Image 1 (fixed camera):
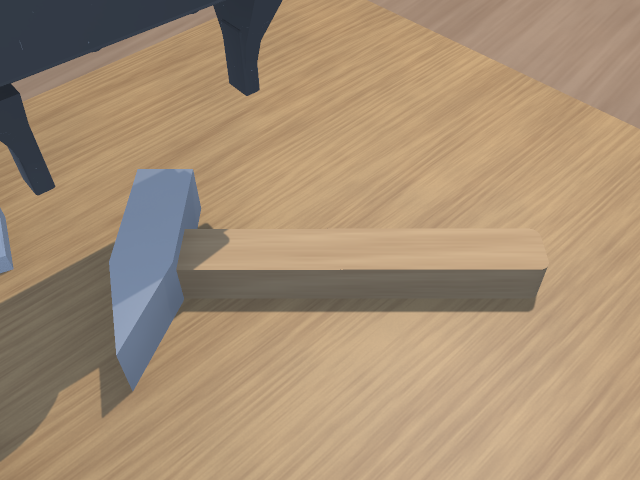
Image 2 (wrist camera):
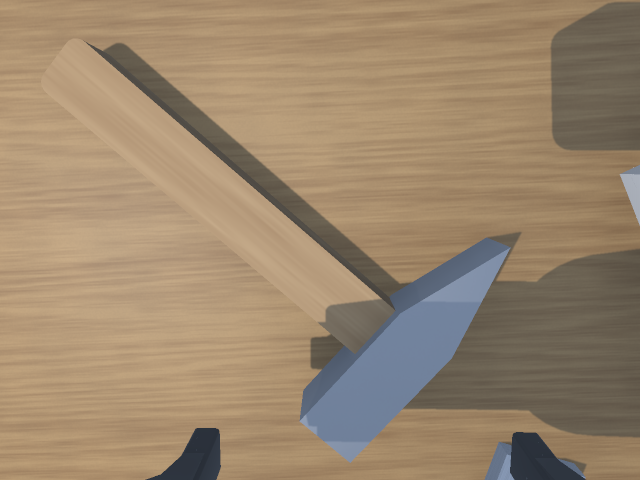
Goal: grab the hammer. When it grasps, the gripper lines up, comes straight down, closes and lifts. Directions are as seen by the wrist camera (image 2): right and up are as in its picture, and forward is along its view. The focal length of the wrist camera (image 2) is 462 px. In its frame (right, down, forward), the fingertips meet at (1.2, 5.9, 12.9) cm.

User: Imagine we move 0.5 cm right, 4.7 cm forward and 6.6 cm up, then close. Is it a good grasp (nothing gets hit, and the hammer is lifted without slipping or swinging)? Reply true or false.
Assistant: false
